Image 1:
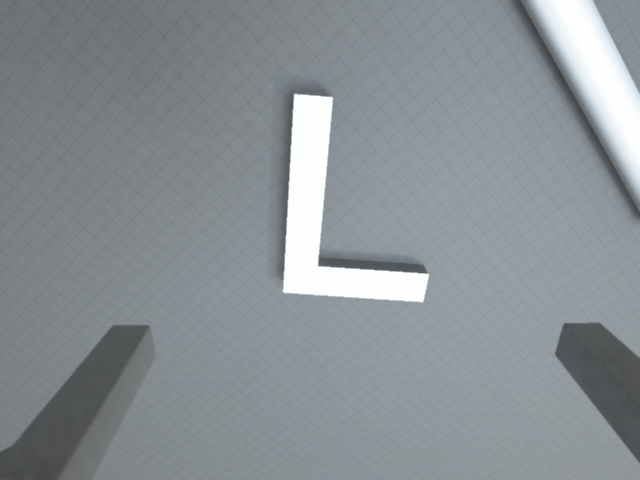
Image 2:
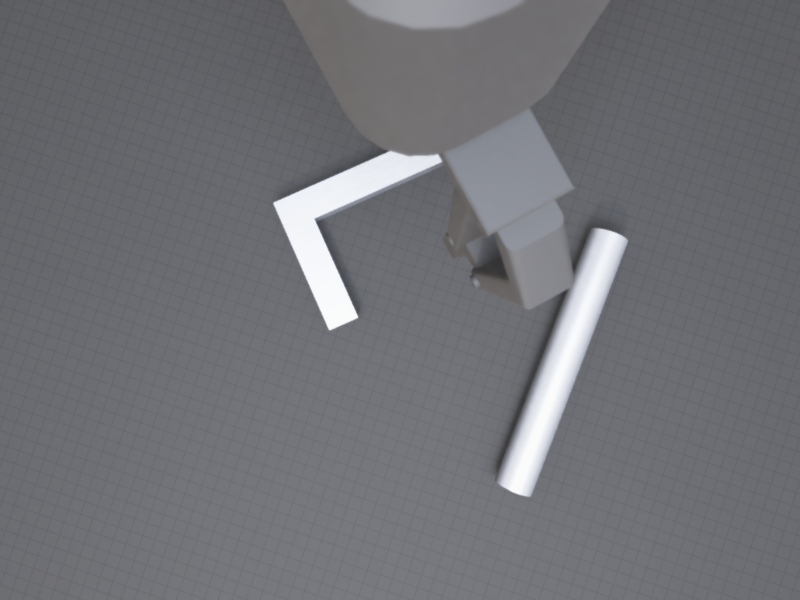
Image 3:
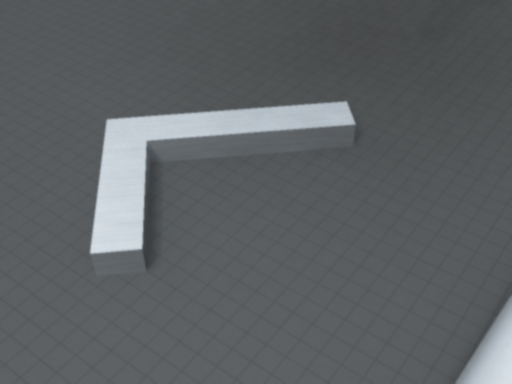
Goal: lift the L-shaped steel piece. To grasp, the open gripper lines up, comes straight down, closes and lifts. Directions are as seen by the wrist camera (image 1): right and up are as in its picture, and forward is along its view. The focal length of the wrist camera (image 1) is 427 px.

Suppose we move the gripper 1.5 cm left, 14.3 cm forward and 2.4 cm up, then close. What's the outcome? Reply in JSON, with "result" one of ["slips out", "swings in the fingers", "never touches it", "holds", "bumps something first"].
{"result": "slips out"}

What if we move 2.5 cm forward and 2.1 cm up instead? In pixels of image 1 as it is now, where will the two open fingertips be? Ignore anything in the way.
(185, 251) and (512, 250)

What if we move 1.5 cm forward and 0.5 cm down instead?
(174, 347) and (529, 345)

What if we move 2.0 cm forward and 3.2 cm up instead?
(180, 215) and (519, 214)

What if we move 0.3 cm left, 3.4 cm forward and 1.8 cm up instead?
(184, 259) and (489, 258)

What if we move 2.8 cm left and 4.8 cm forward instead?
(125, 309) and (403, 308)

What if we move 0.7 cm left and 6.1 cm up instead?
(125, 88) and (531, 88)
